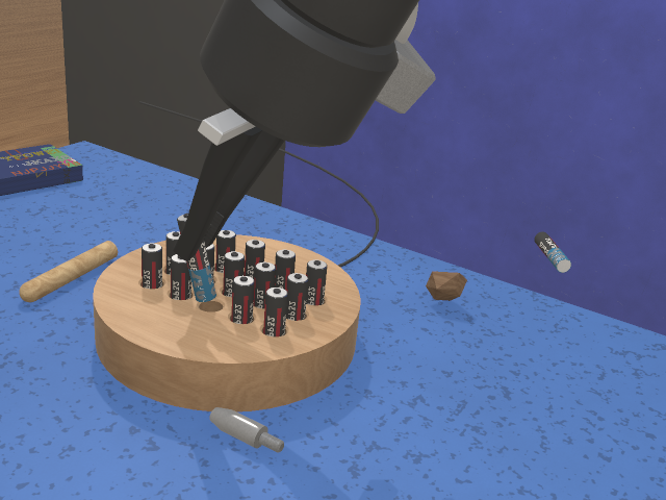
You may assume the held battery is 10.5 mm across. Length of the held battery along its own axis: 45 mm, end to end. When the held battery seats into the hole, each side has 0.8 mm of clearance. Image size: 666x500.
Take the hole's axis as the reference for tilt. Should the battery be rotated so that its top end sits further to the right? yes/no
yes
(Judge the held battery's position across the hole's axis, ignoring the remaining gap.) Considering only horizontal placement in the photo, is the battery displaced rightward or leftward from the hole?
It's displaced leftward.
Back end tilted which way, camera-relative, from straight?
Away from the camera.
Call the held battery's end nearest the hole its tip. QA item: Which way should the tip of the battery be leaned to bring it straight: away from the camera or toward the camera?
The tip should be leaned 4° away from the camera.
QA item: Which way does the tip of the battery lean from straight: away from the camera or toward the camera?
The tip leans 4° toward the camera.
